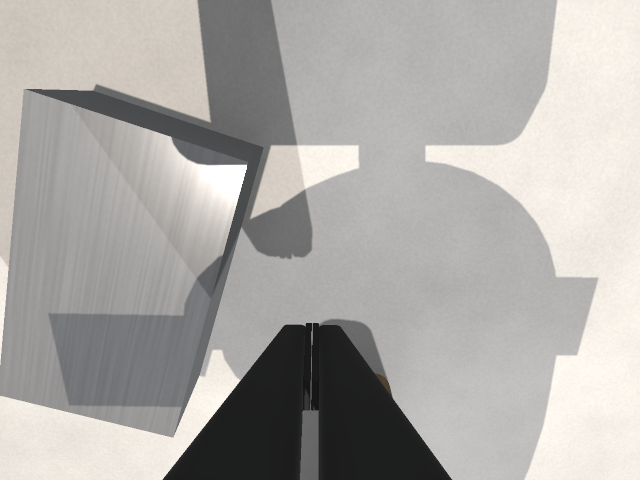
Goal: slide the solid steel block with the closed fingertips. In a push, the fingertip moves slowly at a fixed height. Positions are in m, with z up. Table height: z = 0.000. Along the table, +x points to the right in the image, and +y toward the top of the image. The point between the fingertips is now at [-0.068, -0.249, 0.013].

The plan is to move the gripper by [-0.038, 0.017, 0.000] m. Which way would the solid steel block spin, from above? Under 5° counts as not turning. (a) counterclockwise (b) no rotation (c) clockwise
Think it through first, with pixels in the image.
The push goes from [312, 336] to [160, 277].
In the image, it goes mostly left.
The center of mass is at [134, 268].
The push's line passes through the center of mass.
Pushing left, through the center of mass, slides it with almost no turn.
Answer: b
